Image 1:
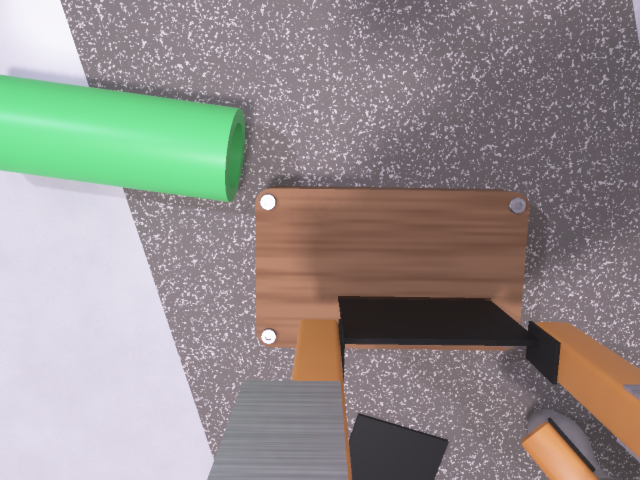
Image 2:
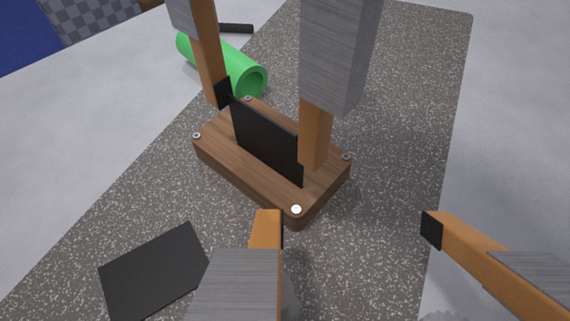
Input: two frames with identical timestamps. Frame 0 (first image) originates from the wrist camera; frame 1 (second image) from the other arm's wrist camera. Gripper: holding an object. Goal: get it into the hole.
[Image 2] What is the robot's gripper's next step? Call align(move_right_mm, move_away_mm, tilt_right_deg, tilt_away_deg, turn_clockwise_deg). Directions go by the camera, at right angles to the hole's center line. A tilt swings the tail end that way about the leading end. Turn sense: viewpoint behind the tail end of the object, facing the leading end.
align(0.1, -0.1, 0, 0, 0)
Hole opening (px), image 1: (414, 300)
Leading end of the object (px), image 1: (415, 302)
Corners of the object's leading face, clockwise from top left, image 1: (340, 298), (489, 300), (489, 305), (340, 303)
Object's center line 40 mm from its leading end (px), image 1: (436, 335)
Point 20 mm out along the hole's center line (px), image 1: (423, 314)
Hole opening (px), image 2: (268, 164)
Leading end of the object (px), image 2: (267, 161)
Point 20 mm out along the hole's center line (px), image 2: (266, 146)
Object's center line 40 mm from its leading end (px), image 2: (264, 122)
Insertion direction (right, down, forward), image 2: [0.03, 0.62, 0.79]
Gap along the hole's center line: 2.4 mm
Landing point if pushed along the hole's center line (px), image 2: (268, 163)
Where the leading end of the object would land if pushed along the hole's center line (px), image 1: (414, 300)
